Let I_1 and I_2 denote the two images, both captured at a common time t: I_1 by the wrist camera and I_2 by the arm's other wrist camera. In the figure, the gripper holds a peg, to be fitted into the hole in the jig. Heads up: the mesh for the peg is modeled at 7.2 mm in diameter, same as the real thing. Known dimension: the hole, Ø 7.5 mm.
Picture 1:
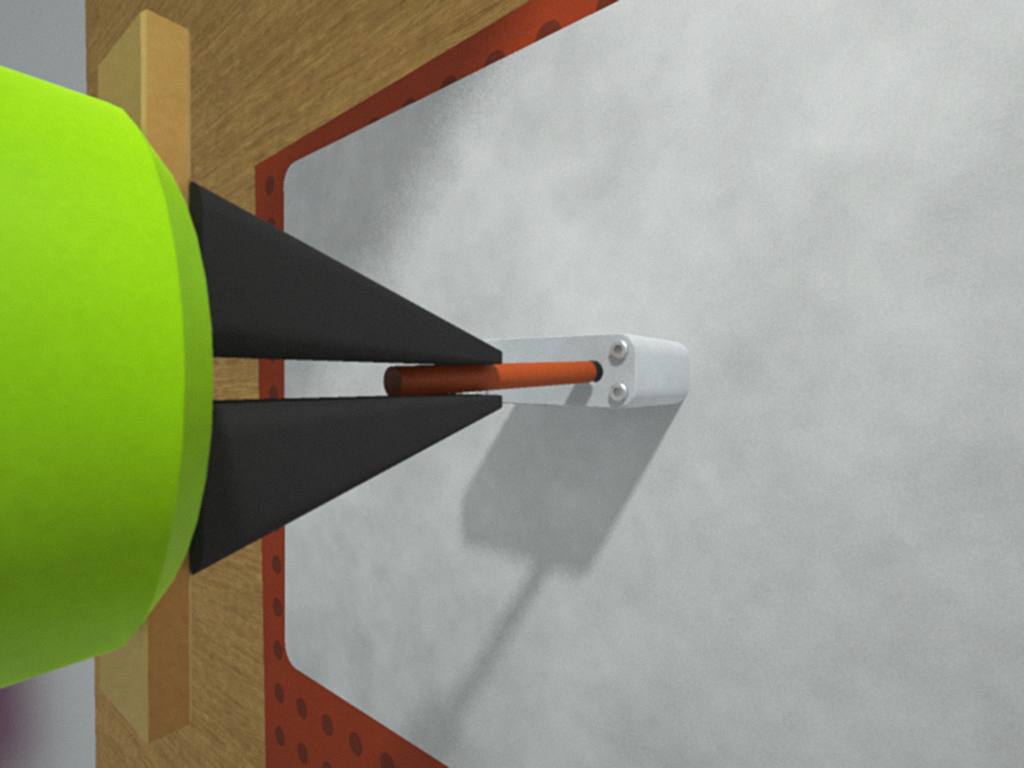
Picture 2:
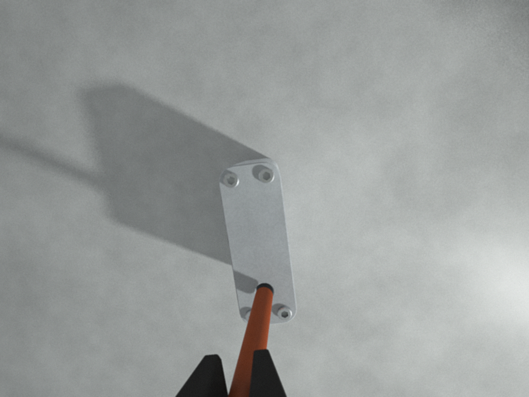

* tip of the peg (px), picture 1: [587, 371]
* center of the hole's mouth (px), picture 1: [592, 372]
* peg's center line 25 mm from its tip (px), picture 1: [538, 374]
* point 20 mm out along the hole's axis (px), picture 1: [559, 371]
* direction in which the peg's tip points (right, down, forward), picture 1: [0.68, -0.05, 0.73]
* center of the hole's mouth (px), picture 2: [264, 291]
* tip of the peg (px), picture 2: [264, 295]
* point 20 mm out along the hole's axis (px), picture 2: [262, 321]
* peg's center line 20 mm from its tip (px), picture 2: [258, 323]
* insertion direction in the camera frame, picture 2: [0.03, -0.18, 0.98]
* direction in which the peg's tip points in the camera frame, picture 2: [0.09, -0.10, 0.99]
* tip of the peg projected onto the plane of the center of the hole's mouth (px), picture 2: [264, 291]
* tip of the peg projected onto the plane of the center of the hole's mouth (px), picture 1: [592, 372]
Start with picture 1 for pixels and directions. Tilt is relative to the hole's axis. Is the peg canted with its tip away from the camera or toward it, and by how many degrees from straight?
Tip toward the camera, 4.9°
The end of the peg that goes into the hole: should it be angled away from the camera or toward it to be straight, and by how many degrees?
Away from the camera, 4.9°
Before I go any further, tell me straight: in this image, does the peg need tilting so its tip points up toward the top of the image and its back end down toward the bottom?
No
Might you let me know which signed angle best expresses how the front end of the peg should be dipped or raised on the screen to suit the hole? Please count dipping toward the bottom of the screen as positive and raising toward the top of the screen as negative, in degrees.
+2.6°
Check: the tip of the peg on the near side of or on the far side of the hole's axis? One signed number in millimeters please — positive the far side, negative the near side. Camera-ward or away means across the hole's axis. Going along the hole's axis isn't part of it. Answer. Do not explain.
0
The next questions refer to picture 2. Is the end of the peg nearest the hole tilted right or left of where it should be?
right
